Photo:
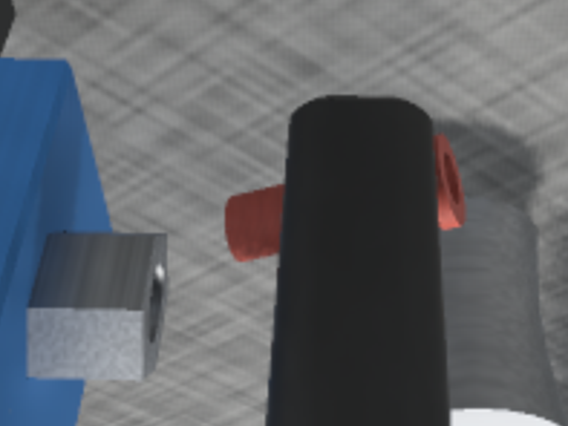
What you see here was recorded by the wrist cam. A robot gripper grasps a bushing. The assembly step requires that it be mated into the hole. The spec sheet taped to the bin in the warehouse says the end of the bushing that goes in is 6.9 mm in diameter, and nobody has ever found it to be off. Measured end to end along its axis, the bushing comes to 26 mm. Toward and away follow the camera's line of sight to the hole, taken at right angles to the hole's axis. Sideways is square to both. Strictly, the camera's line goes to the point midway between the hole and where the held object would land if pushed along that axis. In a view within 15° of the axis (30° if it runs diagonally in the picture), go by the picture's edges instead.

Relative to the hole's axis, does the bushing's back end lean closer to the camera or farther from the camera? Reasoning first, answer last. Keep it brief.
If it were straight, the bushing would be seen about 84° from end-on
It's seen about 66° from end-on
Its back end leans 84 - 66 = 18° closer to the camera, so its tip points farther from the camera
Answer: closer
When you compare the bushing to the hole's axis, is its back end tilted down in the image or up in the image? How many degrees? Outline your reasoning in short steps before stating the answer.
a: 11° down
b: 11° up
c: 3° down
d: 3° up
Tip at x=237, y=228
20 mm back along its center line: x=401, y=190
If it were straight, that would be at x=412, y=232
The difference has a component of 39.5 px up in the image
At about 10.04 px/mm, that's 39.5 / 10.04 = 3.9 mm
Its back end leans asin(3.9 / 20) = 11° that way, so its tip points down in the image
Answer: b
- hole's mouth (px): x=155, y=302
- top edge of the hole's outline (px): x=159, y=263
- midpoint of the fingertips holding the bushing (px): x=360, y=174
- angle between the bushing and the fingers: 92°
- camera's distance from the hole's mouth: 13.2 cm
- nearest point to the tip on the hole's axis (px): x=234, y=305
